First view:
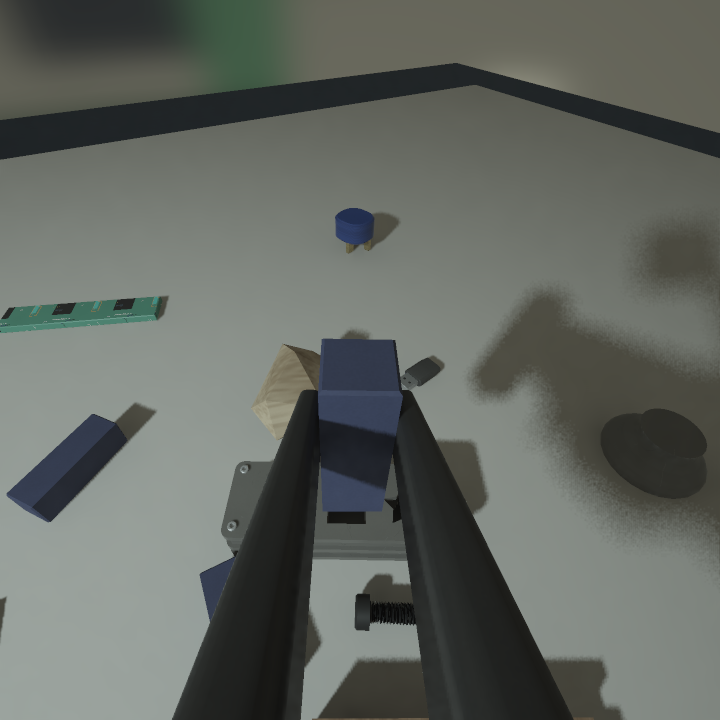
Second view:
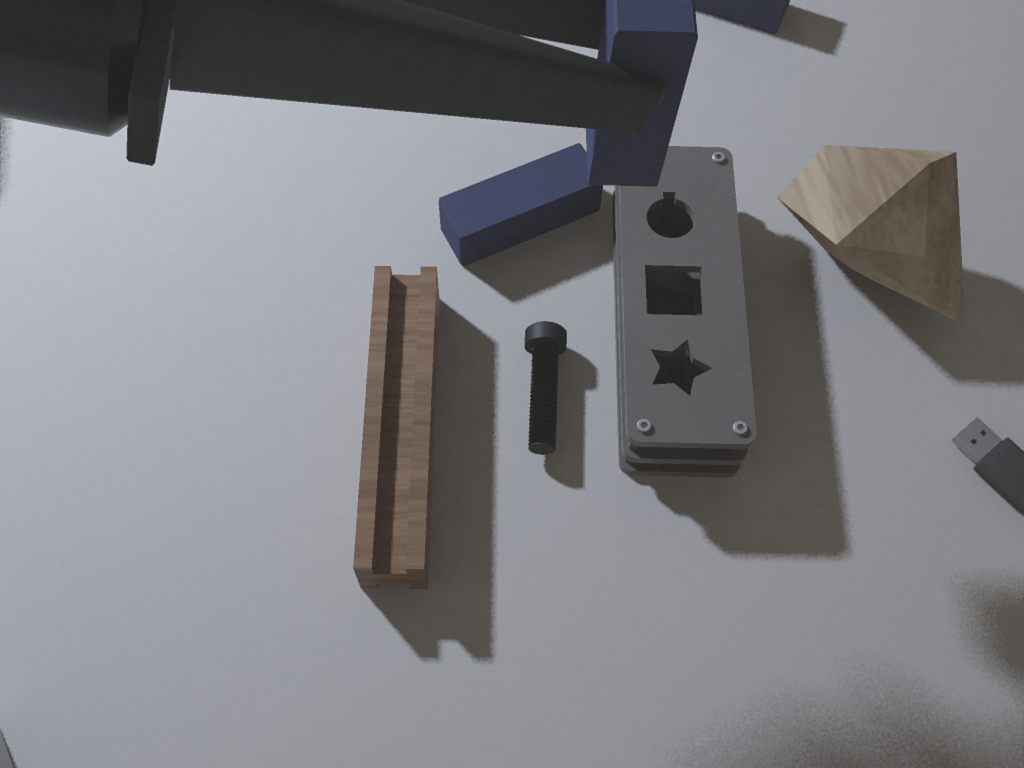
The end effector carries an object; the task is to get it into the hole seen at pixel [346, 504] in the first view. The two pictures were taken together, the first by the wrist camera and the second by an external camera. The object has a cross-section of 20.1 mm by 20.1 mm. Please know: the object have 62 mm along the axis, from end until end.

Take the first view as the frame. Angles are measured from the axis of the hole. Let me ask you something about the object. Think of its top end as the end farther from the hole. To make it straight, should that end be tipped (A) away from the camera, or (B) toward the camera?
B
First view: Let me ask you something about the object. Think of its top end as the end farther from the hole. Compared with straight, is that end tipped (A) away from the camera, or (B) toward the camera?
A
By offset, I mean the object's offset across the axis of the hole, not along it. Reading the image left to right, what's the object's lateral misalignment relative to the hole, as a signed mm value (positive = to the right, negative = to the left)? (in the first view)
+2.0 mm
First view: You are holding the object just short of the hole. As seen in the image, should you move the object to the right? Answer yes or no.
No
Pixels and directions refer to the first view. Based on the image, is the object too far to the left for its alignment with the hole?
No
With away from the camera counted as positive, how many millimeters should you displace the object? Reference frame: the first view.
26.6 mm
